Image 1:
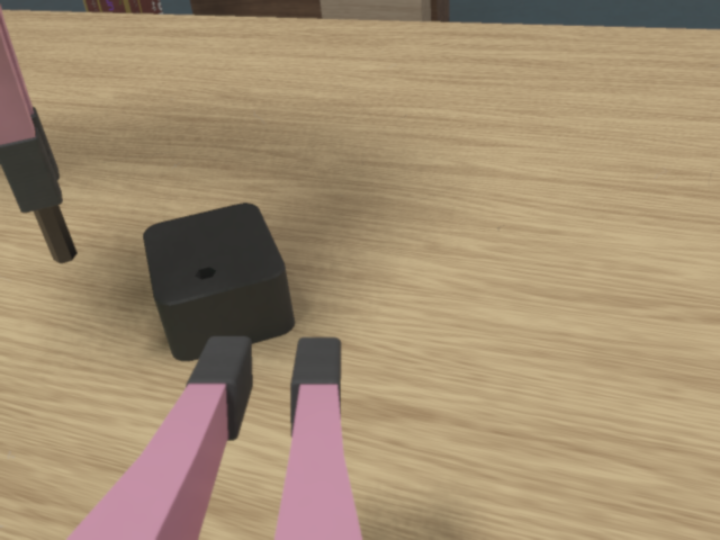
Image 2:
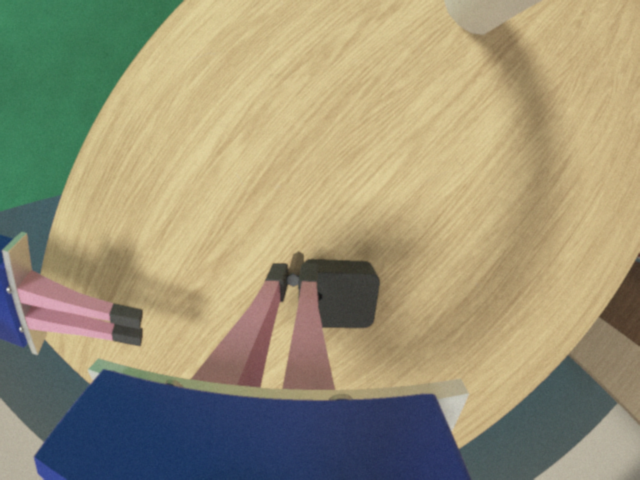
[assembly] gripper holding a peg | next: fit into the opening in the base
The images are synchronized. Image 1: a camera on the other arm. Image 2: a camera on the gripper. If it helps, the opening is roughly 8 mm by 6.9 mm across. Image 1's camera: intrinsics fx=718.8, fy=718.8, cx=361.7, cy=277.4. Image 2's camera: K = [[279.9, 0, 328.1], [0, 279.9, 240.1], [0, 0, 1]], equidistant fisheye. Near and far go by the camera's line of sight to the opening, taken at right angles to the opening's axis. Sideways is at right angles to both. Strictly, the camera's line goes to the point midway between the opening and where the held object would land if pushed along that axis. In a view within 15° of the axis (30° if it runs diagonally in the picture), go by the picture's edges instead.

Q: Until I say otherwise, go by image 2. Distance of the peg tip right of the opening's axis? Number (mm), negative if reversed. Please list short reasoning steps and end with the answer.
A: Tip at (298, 256), opening at (317, 296)
Gap along the axis ≈ 27.6 mm
Pushed straight in, it lands at (300, 243)
Its miss has a component of 18.8 px left
Scale that way ≈ 1.42 px/mm
Offset = 18.8 / 1.42 = 13.2 mm
=> -13.2
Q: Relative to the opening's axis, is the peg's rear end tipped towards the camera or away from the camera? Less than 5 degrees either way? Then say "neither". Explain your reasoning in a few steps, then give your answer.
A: If it were straight, the peg would be seen about 20° from end-on
It's seen about 20° from end-on
Its rear end leans 20 - 20 = 0°
=> neither
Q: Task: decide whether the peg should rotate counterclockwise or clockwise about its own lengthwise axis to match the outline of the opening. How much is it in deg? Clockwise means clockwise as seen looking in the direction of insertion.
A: clockwise, 3 degrees
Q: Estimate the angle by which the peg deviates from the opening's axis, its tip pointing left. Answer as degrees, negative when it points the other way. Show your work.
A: Tip at (298, 256)
30 mm back along its center line: (293, 277)
If it were straight, that would be at (295, 277)
The difference has a component of 1.8 px left
At about 2.05 px/mm, that's 1.8 / 2.05 = 0.9 mm
Its rear end leans asin(0.9 / 30) = 2° that way, so its tip points right
=> -2
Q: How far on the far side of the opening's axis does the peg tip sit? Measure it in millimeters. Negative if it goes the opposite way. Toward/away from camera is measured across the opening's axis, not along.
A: -40.4
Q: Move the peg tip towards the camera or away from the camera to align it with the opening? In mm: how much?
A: away, 40.4 mm
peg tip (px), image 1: (66, 257)
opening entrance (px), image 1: (205, 273)
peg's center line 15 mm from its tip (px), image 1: (49, 217)
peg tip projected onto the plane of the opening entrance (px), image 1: (92, 325)
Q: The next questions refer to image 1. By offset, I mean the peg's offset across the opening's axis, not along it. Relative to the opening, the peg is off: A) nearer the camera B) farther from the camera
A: A
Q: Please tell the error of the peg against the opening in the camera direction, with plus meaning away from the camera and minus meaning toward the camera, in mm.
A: -10.6 mm
